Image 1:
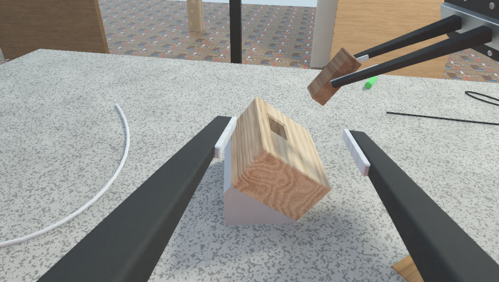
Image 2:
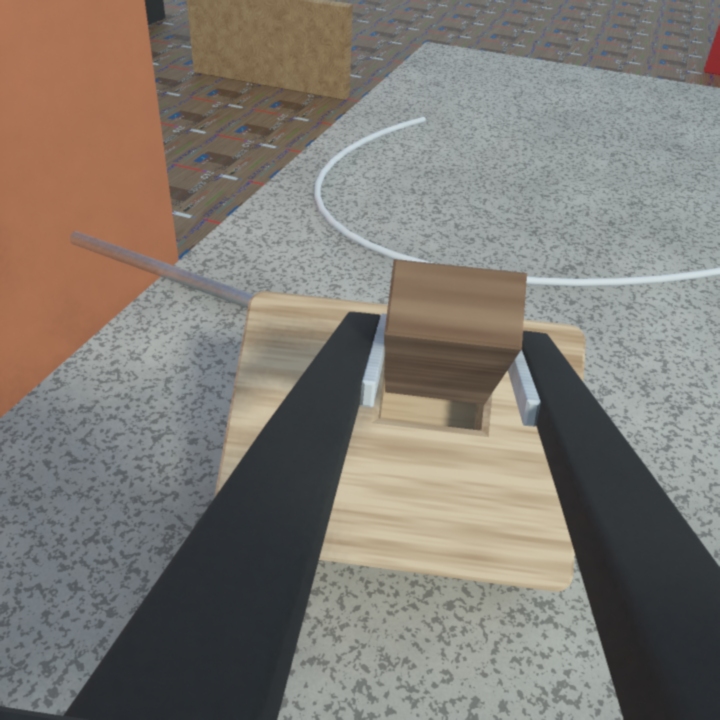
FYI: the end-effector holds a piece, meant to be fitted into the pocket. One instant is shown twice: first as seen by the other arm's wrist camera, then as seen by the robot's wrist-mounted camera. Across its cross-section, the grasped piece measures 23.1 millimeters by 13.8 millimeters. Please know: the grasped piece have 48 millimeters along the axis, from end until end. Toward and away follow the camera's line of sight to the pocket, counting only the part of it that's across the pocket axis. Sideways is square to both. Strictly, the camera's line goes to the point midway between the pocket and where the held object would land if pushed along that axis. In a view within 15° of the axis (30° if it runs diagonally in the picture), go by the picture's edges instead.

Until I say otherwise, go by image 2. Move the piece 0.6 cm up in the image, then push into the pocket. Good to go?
Yes. It's already straight, so go ahead.
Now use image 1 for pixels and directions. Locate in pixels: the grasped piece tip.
(314,96)
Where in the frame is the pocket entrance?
(278,127)
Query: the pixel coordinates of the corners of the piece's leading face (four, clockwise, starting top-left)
(307,88), (316,95), (322,105), (312,98)
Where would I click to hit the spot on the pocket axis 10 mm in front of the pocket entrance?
(285,120)
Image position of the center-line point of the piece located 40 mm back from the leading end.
(345,62)
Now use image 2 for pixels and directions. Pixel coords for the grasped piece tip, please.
(437,370)
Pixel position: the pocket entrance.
(433,388)
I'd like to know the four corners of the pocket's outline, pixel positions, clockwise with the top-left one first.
(386,347), (488,359), (482,429), (378,417)
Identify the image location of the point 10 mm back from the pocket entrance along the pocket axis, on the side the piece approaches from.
(436,380)
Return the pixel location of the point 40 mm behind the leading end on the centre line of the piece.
(452,316)
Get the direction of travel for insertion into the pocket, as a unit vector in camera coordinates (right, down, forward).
[0.04, 0.25, 0.97]
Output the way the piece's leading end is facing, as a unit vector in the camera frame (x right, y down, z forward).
[0.04, 0.25, 0.97]
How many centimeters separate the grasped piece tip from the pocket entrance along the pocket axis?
4.5 cm
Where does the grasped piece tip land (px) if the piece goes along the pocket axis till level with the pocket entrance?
(427,406)
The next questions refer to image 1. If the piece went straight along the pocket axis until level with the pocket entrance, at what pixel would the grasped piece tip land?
(283,130)
